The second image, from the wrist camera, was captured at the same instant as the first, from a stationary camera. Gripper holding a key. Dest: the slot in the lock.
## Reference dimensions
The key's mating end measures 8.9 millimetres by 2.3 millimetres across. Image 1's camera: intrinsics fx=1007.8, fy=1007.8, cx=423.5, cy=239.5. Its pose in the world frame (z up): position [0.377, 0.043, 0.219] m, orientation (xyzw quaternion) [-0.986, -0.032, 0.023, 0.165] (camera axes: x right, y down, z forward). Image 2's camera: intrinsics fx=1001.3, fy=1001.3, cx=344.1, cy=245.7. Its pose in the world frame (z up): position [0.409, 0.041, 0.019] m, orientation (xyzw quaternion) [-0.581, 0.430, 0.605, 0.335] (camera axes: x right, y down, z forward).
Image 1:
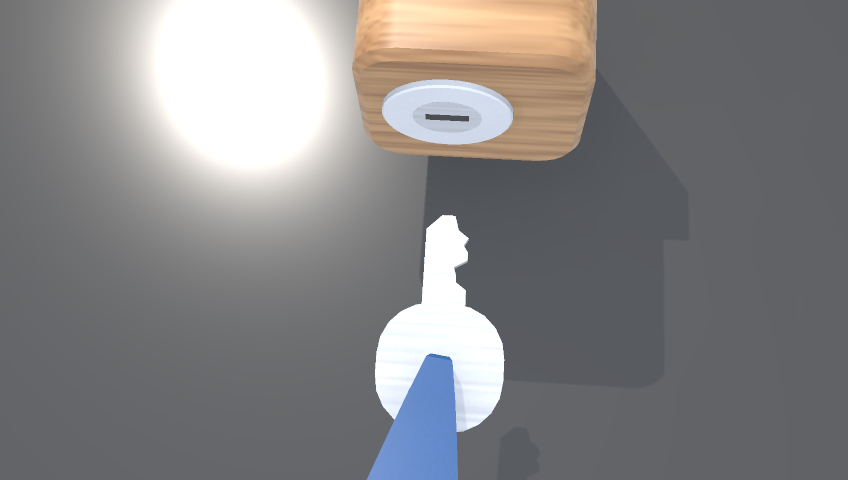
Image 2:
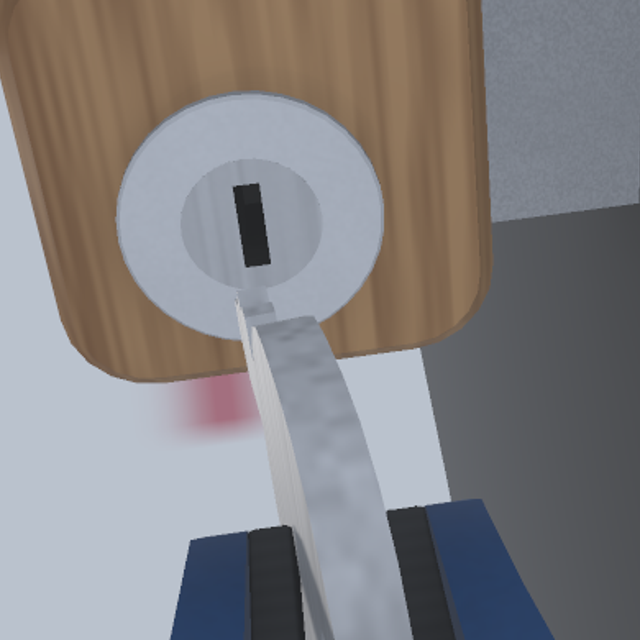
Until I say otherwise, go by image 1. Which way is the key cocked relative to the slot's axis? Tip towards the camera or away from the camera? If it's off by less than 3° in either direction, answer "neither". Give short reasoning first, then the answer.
Tip at [449, 216]
20 mm back along its center line: [443, 312]
If it were straight, that would be at [442, 310]
The difference has a component of 3.4 px away from the camera
At about 1.28 px/mm, that's 3.4 / 1.28 = 2.7 mm
Its rear end leans asin(2.7 / 20) = 8° that way, so its tip points towards the camera
=> towards
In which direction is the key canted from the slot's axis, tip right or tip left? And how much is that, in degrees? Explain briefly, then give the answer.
Tip at [449, 216]
20 mm back along its center line: [443, 312]
If it were straight, that would be at [442, 310]
The difference has a component of 0.5 px right
At about 4.95 px/mm, that's 0.5 / 4.95 = 0.1 mm
Its rear end leans asin(0.1 / 20) = 0° that way
=> 0°
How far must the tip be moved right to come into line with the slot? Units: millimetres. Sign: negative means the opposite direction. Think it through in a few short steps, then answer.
Tip at [449, 216], slot at [447, 117]
Gap along the axis ≈ 22.6 mm
Pushed straight in, it lands at [455, 117]
Its miss has a component of 8.6 px right
Scale that way ≈ 4.66 px/mm
Offset = 8.6 / 4.66 = 1.8 mm
=> -1.8
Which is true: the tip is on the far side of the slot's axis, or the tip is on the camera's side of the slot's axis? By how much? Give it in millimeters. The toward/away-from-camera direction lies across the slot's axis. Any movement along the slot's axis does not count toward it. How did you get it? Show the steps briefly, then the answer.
Image 1: tip at [449, 216], slot at [447, 117]
Image 2: tip at [250, 310], slot at [252, 225]
Let g be the gap along the axis, d the offset away from image 1's camera, and s the offset to the right in image 1
s ≈ 1.8 mm
In image 1 it looks 20.3 mm out along the axis: 0.9 g + 0.44 d = 20.3
In image 2 it looks -0.3 mm across the axis (right is positive): 1.0 d - 0.08 s = -0.3
Solving: g = 22.6 mm, d = -0.2 mm
=> 0.2 mm to the camera's side
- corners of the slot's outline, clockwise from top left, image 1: [425, 113], [468, 115], [468, 121], [425, 119]
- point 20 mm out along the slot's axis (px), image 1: [441, 204]
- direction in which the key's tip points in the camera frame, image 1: [0.07, -0.98, 0.19]
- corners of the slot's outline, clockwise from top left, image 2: [232, 186], [259, 182], [271, 264], [245, 267]
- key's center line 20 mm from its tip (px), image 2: [293, 445]
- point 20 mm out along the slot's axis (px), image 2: [254, 315]
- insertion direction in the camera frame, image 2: [-0.09, -0.41, 0.91]
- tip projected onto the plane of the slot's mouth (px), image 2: [248, 209]
